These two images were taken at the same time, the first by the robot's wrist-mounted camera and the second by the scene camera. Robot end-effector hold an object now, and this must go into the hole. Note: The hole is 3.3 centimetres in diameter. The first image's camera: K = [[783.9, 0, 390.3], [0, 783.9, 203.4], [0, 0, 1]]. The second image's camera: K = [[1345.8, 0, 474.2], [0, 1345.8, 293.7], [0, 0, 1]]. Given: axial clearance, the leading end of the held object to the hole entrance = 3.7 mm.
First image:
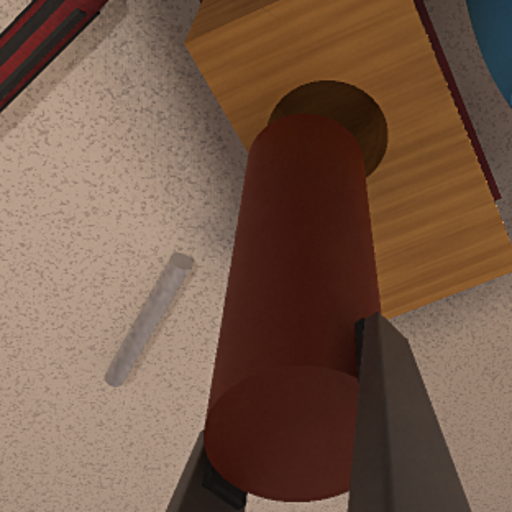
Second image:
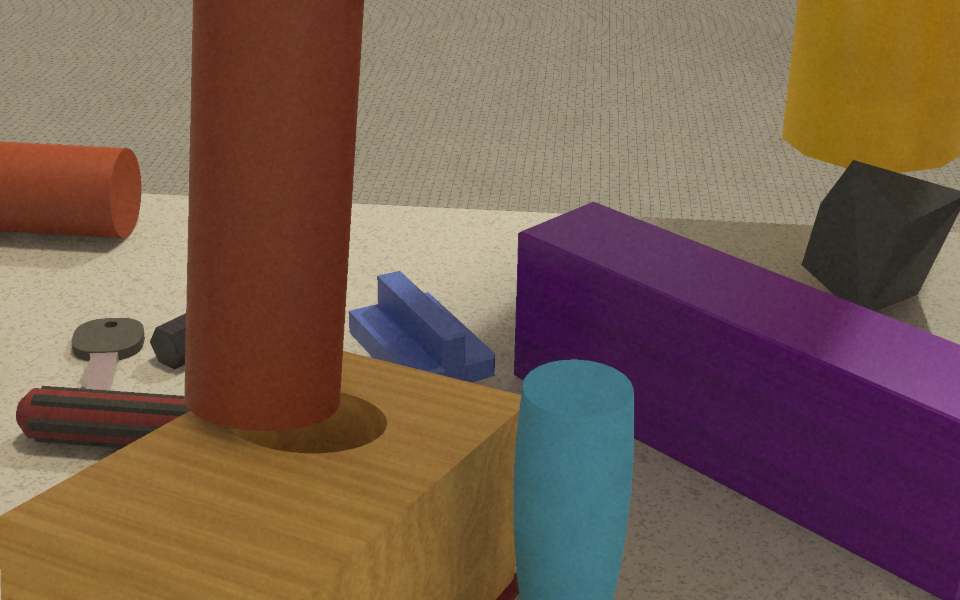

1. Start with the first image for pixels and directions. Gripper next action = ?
Shift the object 6 mm right and 7 mm toward the camera. Then push it straight in.
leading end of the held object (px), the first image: (305, 166)
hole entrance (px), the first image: (327, 137)
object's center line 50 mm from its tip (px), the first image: (303, 274)
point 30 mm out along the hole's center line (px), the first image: (329, 191)
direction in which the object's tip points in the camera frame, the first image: [-0.08, -0.50, 0.86]
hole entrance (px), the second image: (307, 418)
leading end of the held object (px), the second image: (262, 399)
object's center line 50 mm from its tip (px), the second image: (272, 160)
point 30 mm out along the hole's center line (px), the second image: (314, 280)
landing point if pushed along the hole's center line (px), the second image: (262, 415)
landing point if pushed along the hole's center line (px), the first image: (306, 160)
